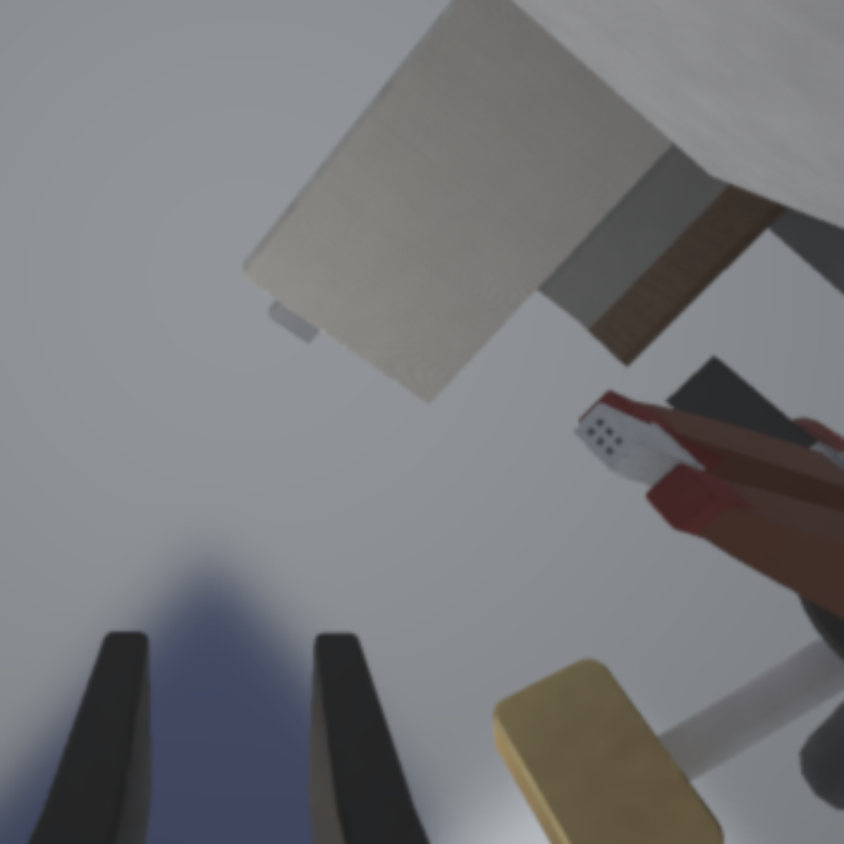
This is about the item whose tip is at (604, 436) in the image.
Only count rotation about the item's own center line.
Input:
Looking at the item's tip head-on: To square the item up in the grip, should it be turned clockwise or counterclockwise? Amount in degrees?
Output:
Clockwise, 2°
